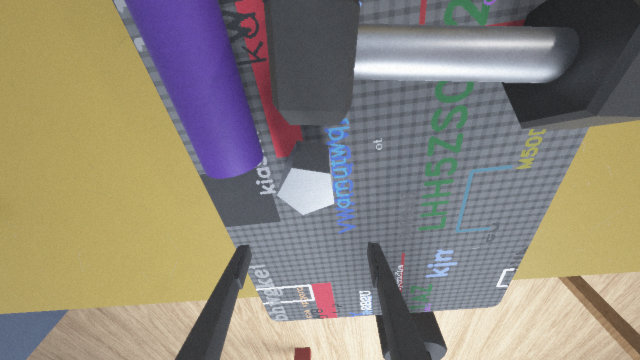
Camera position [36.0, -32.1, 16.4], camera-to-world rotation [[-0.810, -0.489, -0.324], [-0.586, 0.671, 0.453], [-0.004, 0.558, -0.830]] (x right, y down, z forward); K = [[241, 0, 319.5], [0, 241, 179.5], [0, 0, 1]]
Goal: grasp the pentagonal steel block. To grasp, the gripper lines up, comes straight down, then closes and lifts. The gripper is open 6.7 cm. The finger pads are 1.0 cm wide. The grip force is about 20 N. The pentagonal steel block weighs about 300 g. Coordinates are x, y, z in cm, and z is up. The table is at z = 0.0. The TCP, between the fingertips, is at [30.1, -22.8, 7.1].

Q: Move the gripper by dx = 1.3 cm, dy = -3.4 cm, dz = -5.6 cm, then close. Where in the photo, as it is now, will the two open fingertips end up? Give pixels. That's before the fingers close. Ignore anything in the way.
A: [275, 151] and [373, 148]

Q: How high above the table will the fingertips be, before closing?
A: 1.5 cm

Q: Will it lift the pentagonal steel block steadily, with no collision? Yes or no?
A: No

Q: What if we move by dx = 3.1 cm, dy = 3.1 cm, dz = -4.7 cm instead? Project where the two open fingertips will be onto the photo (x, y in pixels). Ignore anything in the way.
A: [210, 206] and [298, 204]

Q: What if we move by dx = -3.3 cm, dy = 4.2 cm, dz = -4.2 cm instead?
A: [275, 252] and [354, 251]
